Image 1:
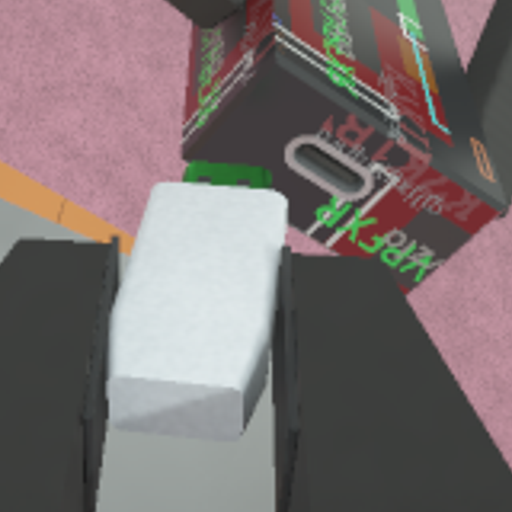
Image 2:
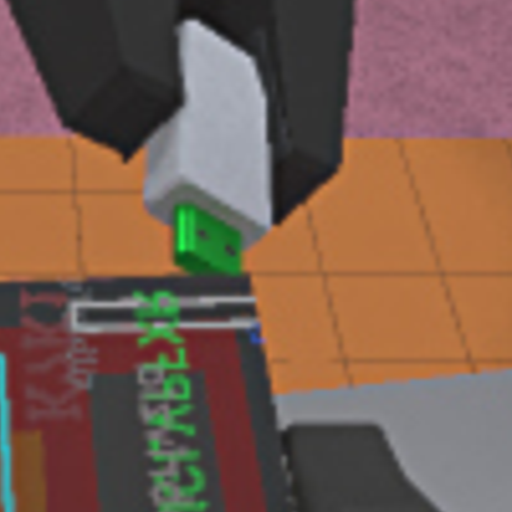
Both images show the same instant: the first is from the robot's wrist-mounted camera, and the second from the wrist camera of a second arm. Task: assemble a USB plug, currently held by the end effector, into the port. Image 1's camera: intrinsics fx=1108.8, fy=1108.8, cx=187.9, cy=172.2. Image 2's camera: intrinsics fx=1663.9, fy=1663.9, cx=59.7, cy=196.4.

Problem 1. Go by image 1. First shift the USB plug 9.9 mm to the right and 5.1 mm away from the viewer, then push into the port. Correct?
Not yet. Tilt the USB plug's tail end 6 deg to the right and 4 deg away from the viewer, pivoting on its tip. Roll it 36 deg clockwise, as seen from its tail end. Then make that move, and slide it straight in.
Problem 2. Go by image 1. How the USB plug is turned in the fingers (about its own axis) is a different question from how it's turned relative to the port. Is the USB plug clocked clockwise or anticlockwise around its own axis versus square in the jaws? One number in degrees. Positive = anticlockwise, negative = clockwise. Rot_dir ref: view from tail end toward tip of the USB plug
+2
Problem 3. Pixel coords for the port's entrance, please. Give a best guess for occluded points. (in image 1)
[329, 168]
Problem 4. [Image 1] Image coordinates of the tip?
[228, 174]
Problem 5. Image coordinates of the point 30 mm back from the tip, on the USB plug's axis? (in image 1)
[179, 390]
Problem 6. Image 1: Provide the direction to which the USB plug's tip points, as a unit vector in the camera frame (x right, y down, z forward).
[0.15, -0.52, 0.84]
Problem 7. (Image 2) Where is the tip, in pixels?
[208, 275]
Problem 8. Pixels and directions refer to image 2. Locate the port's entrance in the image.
[102, 323]
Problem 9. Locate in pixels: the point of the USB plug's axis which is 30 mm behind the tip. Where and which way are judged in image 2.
[206, 65]
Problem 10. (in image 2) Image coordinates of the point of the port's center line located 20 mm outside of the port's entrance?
[85, 165]
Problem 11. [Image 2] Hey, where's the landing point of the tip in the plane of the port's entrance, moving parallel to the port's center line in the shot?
[218, 337]
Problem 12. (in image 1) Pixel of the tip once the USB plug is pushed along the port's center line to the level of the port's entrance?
[229, 131]
